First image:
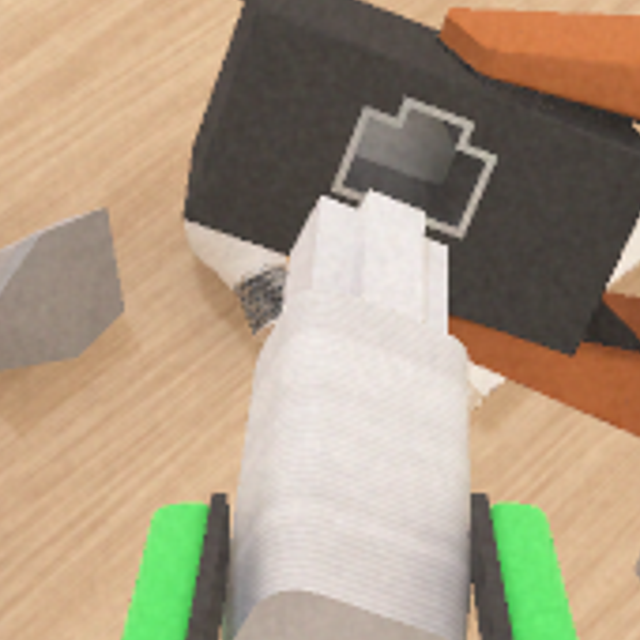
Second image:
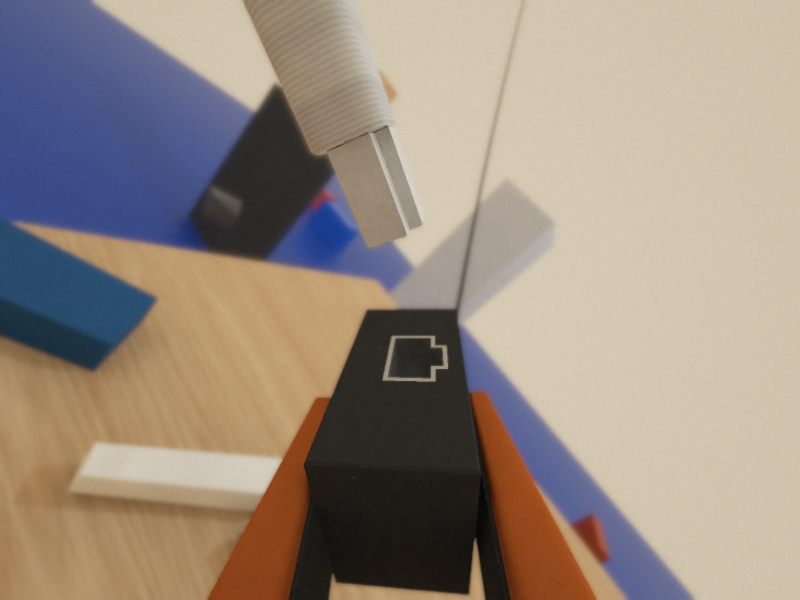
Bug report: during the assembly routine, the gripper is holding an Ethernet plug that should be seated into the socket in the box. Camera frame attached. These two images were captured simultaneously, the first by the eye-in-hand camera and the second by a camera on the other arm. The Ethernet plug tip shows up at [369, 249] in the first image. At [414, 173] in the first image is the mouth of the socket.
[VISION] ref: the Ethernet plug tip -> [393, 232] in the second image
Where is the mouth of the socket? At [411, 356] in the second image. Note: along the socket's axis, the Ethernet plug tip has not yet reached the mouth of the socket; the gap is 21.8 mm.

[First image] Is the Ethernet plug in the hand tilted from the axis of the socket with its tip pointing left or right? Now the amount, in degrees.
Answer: 10° right
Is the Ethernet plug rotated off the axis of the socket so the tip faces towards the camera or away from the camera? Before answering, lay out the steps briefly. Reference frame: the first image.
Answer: Tip at [369, 249]
30 mm back along its center line: [352, 496]
If it were straight, that would be at [398, 387]
The difference has a component of 102.7 px away from the camera
At about 13.33 px/mm, that's 102.7 / 13.33 = 7.7 mm
Its rear end leans asin(7.7 / 30) = 15° that way, so its tip points towards the camera
Answer: towards
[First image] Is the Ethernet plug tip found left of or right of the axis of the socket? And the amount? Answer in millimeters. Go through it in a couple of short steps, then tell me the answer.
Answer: Tip at [369, 249], socket at [414, 173]
Gap along the axis ≈ 21.8 mm
Pushed straight in, it lands at [354, 179]
Its miss has a component of 59.2 px left
Scale that way ≈ 10.43 px/mm
Offset = 59.2 / 10.43 = 5.7 mm
Answer: 5.7 mm left
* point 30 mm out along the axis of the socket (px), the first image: [448, 273]
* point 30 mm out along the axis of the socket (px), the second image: [404, 184]
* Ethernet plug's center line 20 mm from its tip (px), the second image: [343, 104]
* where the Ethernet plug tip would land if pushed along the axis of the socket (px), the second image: [399, 340]
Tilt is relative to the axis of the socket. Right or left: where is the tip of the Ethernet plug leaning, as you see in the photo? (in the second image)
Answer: right
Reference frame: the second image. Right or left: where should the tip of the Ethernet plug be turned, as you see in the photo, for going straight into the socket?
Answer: left
